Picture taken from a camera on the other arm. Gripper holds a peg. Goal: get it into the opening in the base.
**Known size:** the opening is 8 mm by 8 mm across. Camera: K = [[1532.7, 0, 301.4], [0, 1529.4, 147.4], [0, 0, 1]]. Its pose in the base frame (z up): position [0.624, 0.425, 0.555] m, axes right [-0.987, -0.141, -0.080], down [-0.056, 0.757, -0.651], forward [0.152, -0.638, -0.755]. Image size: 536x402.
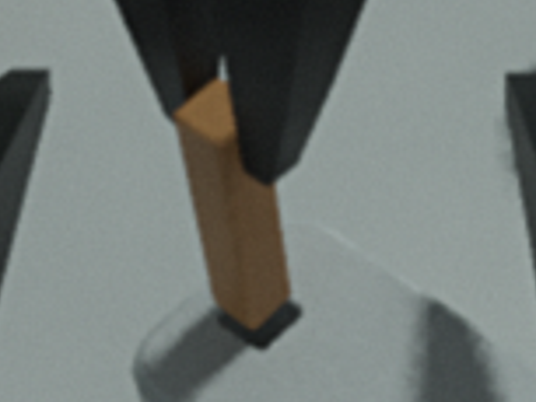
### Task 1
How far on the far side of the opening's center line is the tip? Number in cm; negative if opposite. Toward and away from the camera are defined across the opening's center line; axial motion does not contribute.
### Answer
0.1
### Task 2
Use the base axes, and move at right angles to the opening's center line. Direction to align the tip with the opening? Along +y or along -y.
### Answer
+y
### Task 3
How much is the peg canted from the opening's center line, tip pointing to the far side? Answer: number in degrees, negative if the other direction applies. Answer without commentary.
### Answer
0
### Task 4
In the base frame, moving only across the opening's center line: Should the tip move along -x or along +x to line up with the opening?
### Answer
-x
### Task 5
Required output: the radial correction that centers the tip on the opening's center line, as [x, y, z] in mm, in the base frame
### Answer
[-1.0, 1.2, 0.0]
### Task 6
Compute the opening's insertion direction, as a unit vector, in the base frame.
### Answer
[0.00, 0.00, -1.00]
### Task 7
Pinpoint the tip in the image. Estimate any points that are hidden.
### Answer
(252, 297)
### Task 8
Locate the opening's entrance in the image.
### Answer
(260, 314)
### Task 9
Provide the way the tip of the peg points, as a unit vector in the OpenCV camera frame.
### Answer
[0.08, 0.65, 0.75]
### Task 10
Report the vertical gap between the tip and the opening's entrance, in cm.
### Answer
0.2
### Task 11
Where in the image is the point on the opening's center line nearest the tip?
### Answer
(258, 305)
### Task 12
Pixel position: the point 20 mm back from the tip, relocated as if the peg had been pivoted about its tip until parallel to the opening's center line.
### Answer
(234, 196)
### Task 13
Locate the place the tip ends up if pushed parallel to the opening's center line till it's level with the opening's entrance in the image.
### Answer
(254, 306)
